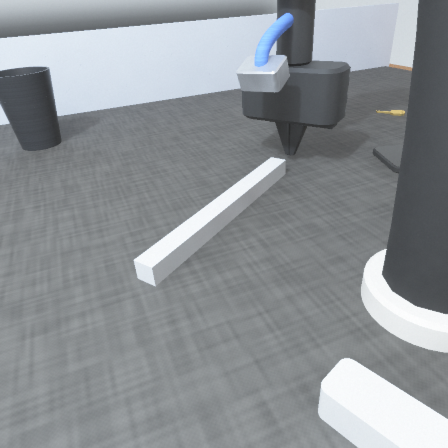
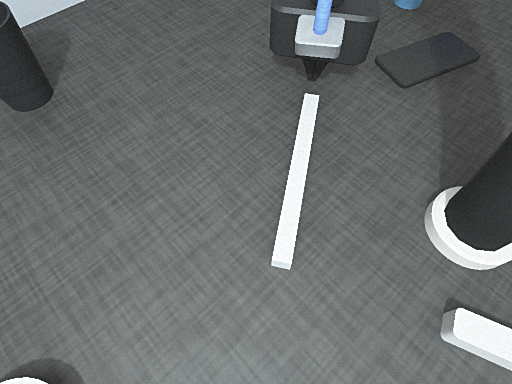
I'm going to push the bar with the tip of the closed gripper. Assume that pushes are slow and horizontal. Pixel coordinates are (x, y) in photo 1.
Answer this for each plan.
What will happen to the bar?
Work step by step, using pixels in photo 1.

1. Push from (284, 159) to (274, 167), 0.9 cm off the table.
Center of mass: (225, 207)
Looking along the push, its line passes 0.2 cm right of the center of mass.
That leaves almost no lever to turn it.
Answer: It slides along with almost no turn.
